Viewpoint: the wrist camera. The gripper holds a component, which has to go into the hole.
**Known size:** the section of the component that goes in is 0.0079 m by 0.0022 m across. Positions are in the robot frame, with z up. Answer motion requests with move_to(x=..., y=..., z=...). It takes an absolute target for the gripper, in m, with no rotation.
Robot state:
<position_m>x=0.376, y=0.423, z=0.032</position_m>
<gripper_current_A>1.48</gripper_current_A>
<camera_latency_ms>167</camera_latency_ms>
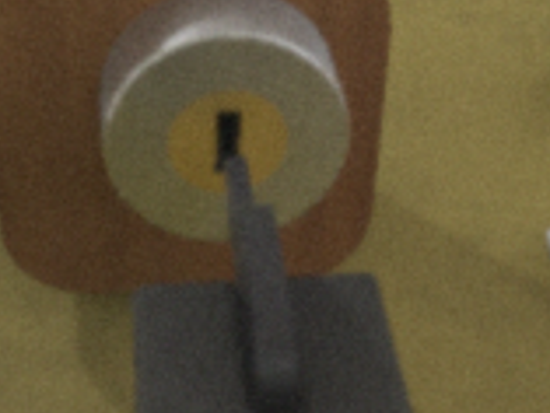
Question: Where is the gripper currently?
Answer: x=0.376, y=0.423, z=0.032

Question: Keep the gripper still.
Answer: move_to(x=0.376, y=0.423, z=0.032)
